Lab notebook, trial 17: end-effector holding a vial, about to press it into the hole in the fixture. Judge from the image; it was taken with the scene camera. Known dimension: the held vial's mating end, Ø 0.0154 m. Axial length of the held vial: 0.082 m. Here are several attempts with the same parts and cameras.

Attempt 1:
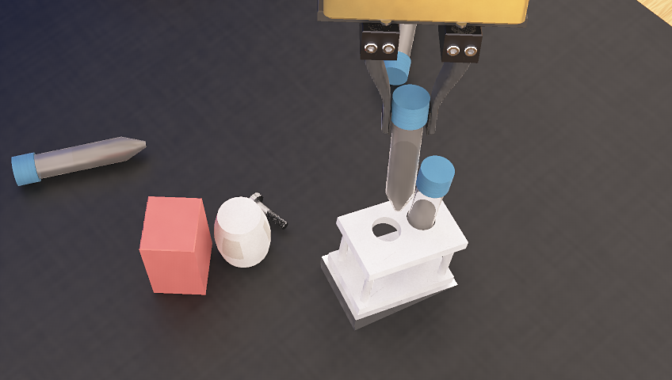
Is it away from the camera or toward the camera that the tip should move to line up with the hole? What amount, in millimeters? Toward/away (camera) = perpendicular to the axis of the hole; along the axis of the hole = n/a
away, 3 mm
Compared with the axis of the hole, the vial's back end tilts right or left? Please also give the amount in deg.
left, 7 deg
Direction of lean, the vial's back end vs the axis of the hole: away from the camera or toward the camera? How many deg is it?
away, 5 deg
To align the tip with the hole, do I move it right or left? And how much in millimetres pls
left, 3 mm
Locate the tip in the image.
(397, 209)
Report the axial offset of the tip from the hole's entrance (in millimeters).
25 mm

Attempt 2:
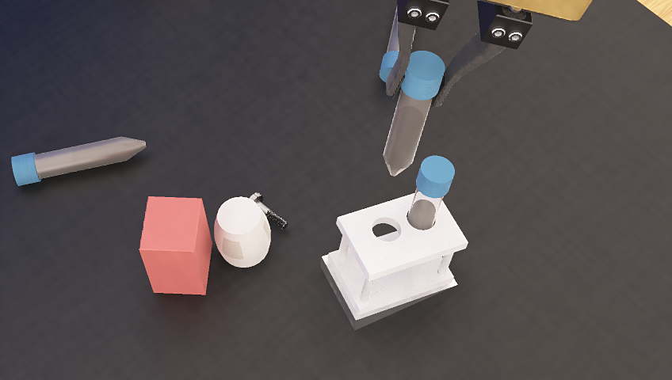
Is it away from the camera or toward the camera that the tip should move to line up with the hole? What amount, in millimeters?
away, 10 mm
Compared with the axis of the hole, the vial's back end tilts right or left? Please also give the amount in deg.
0 deg
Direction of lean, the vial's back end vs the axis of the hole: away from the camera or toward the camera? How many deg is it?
0 deg
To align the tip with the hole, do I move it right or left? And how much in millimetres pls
right, 5 mm
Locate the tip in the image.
(393, 173)
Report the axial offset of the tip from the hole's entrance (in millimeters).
61 mm

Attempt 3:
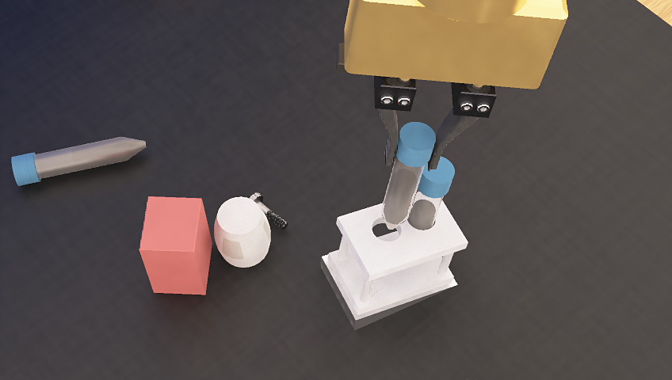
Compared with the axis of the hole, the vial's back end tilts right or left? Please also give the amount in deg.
0 deg
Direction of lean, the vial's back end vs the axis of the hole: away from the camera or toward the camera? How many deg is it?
toward, 1 deg
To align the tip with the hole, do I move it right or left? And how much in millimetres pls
left, 2 mm
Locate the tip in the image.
(390, 226)
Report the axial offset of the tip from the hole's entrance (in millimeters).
3 mm

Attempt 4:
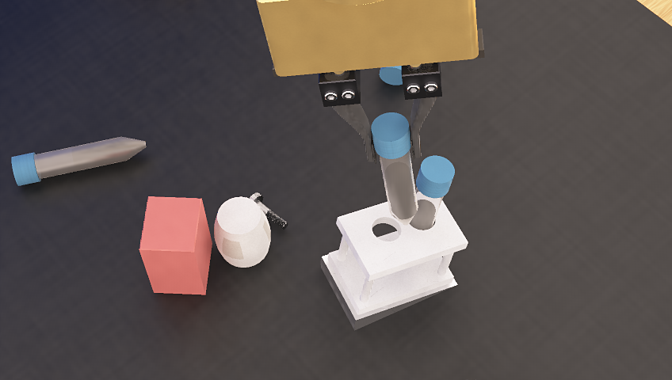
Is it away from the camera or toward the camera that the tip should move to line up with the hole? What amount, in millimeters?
away, 6 mm
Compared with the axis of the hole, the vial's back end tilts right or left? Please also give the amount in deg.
left, 16 deg
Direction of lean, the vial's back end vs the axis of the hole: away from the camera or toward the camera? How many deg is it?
toward, 5 deg
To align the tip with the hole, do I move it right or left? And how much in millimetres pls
left, 9 mm
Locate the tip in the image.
(405, 222)
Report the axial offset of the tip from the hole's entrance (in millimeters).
19 mm

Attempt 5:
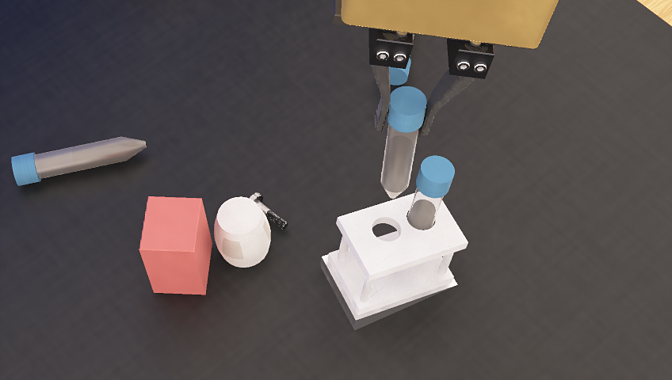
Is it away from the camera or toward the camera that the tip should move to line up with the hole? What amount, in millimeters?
toward, 6 mm
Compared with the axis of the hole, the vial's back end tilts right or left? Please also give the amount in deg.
left, 4 deg
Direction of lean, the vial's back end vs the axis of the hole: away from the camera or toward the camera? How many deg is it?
toward, 3 deg
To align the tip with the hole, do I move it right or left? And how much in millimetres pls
right, 2 mm
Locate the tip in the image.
(392, 195)
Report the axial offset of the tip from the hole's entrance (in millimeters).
23 mm

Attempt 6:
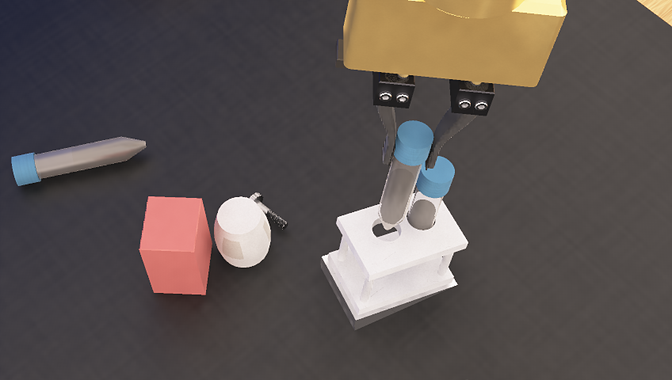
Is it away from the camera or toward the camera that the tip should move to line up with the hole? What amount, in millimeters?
0 mm
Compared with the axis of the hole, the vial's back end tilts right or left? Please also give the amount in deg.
0 deg
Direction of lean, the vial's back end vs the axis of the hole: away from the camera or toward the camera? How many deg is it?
0 deg
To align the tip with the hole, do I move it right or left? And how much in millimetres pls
0 mm
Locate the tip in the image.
(387, 227)
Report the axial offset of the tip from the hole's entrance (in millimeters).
2 mm

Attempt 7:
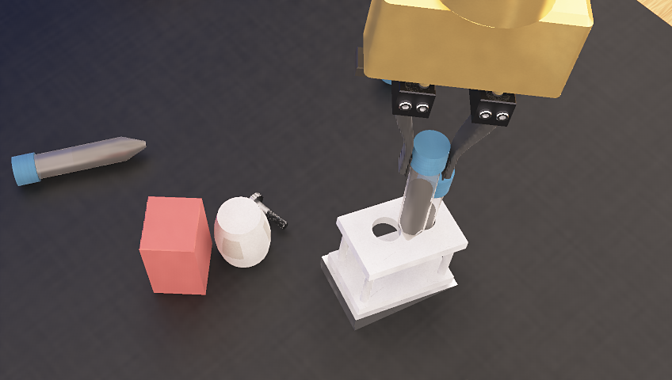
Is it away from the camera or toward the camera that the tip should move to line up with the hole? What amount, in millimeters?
away, 7 mm
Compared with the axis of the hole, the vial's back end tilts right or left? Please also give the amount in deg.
left, 2 deg
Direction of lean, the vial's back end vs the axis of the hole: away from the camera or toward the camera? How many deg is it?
toward, 1 deg
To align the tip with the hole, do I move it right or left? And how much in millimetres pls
left, 13 mm
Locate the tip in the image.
(407, 237)
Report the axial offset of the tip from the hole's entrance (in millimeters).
8 mm

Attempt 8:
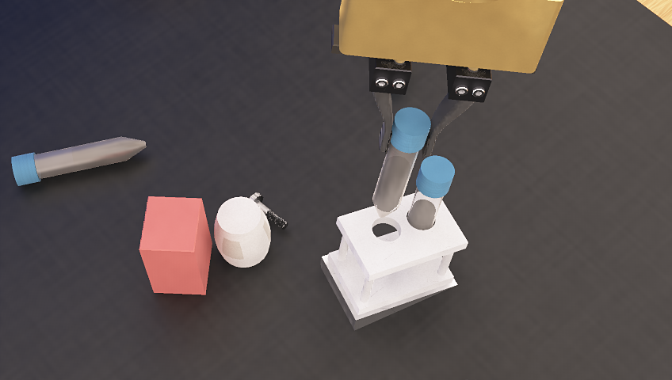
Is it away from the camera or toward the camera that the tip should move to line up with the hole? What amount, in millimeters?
toward, 1 mm
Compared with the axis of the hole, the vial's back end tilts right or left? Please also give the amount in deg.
right, 1 deg
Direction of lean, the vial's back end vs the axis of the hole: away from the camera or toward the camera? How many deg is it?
0 deg
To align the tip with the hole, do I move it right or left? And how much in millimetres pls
right, 5 mm
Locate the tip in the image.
(381, 214)
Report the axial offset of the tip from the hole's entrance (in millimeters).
10 mm
